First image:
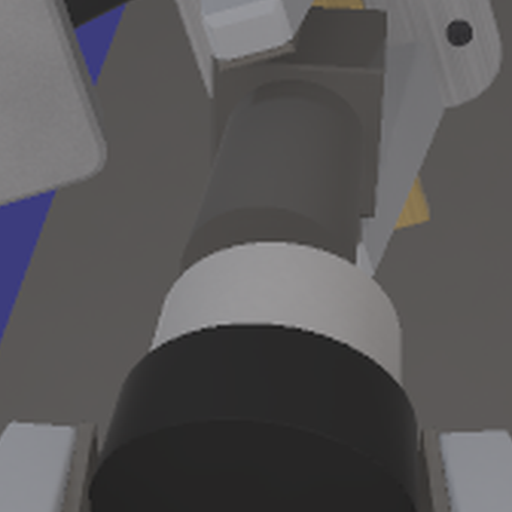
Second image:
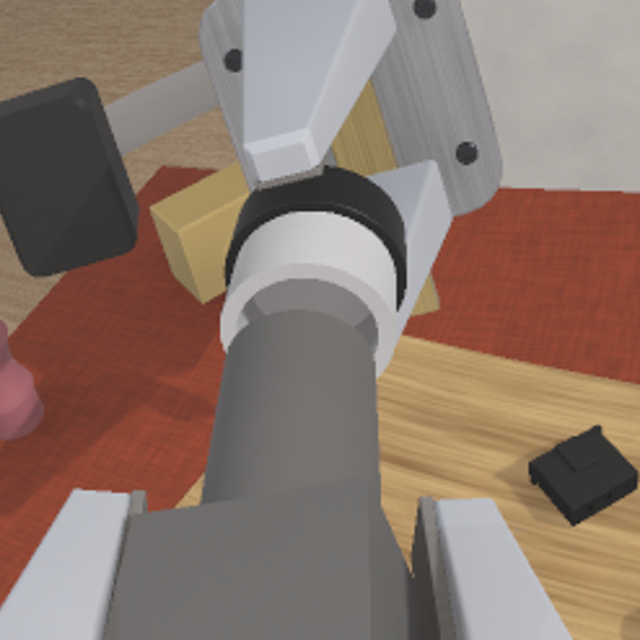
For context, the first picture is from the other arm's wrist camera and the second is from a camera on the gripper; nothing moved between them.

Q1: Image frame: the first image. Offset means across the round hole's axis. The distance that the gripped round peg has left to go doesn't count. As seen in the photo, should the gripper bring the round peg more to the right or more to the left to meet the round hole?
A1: It should bring it more to the right.
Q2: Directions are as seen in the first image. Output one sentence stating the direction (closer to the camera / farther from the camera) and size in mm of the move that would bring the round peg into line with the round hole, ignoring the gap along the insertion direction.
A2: Move it 0.9 mm closer to the camera.
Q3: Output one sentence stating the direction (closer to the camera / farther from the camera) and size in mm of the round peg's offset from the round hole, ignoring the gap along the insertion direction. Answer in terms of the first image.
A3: The round peg is 0.9 mm farther from the camera.
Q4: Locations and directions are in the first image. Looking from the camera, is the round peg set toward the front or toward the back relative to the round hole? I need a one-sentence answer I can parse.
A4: It is set toward the back.
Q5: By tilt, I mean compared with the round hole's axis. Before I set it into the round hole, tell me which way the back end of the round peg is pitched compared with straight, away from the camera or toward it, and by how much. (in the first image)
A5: Away from the camera by 2°
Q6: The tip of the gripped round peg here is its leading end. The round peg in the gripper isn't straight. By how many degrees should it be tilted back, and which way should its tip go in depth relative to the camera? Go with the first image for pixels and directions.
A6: 2°, tip away from the camera
